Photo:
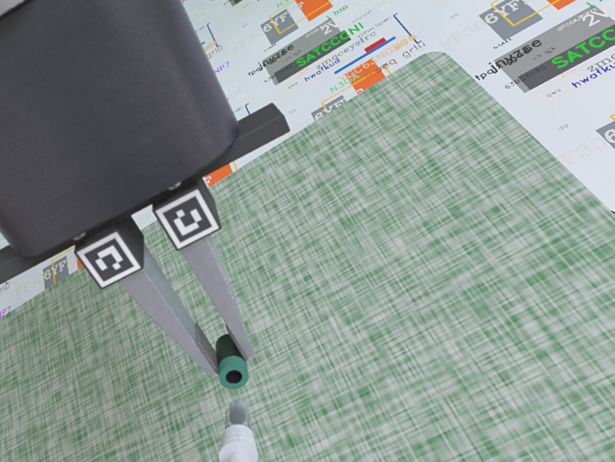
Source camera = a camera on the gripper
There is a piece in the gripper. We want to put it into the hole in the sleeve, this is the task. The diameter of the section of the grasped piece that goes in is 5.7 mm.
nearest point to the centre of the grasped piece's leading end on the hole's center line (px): [236, 394]
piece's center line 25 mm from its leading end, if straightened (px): [244, 451]
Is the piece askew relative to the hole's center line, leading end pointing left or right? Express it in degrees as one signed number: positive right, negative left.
4.5
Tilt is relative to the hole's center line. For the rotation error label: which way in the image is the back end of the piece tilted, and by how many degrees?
Left, 4.5°
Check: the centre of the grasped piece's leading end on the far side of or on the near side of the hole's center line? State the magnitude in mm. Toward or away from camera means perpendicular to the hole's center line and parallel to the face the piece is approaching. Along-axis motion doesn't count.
far side, 5.0 mm
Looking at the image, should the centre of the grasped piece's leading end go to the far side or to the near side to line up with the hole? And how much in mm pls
near side, 5.0 mm
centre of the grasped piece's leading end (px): [237, 405]
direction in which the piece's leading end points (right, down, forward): [0.03, -0.45, 0.89]
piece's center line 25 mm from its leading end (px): [238, 451]
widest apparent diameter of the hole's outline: 16 px
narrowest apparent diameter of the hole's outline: 13 px
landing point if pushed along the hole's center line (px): [234, 387]
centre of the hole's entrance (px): [233, 377]
